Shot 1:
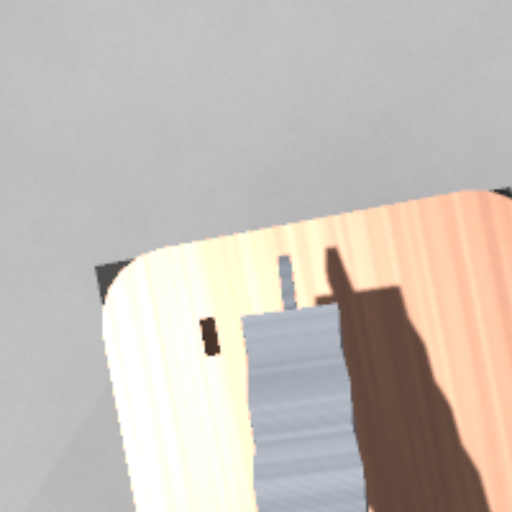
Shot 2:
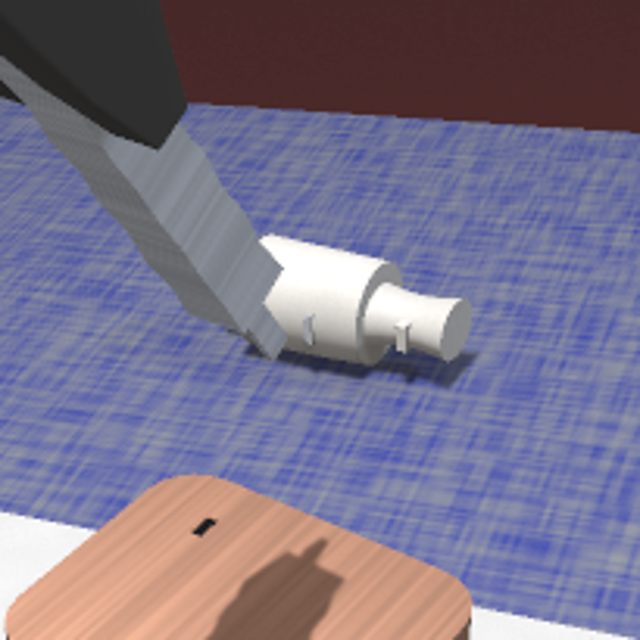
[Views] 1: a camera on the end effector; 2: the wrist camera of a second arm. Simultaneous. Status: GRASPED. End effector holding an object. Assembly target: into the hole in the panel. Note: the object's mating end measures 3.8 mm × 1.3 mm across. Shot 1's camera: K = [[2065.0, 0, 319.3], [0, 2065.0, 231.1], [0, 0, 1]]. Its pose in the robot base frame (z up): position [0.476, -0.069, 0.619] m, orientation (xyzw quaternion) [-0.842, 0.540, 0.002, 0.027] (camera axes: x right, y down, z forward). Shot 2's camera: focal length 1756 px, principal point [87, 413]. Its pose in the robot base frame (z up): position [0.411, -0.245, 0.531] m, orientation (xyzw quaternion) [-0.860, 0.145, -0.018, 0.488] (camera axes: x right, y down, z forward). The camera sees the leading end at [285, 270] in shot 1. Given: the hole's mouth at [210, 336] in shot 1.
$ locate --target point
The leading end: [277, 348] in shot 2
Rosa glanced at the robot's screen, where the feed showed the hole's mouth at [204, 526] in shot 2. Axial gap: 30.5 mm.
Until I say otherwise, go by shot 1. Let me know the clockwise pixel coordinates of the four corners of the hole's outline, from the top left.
[198, 319], [214, 316], [221, 354], [206, 356]
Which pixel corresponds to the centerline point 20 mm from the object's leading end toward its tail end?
[299, 386]
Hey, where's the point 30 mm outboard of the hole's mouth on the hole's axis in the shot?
[209, 334]
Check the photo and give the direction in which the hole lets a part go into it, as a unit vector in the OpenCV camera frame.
[-0.05, 0.06, 1.00]
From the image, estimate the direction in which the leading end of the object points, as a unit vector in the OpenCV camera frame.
[-0.07, -0.50, 0.86]
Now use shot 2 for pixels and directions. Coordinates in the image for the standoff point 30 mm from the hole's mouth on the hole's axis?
[202, 347]
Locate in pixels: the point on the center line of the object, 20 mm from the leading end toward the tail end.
[218, 269]
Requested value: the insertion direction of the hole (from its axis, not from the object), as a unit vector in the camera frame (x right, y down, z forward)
[0.05, 0.82, 0.57]
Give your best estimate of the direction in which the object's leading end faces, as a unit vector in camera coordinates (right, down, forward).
[0.44, 0.45, 0.78]
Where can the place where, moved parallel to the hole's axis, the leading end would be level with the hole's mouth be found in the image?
[273, 531]
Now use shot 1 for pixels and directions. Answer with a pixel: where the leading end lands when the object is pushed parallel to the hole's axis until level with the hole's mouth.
[276, 281]
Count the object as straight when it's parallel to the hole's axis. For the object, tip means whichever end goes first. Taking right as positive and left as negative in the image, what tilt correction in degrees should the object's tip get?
1.9°
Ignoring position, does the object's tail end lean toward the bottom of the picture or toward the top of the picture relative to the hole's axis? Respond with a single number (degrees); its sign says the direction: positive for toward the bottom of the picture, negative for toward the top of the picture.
33.6
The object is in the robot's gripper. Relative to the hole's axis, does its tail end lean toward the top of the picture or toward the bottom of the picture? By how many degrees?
down, 33.6°
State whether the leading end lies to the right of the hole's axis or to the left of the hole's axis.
right
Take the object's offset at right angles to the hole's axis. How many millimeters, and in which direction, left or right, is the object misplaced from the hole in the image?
7.5 mm, right
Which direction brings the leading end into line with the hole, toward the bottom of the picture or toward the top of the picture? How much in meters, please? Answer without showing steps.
down, 0.0062 m
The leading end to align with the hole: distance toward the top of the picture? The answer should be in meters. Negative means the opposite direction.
-0.0062
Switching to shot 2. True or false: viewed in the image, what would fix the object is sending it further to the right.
False
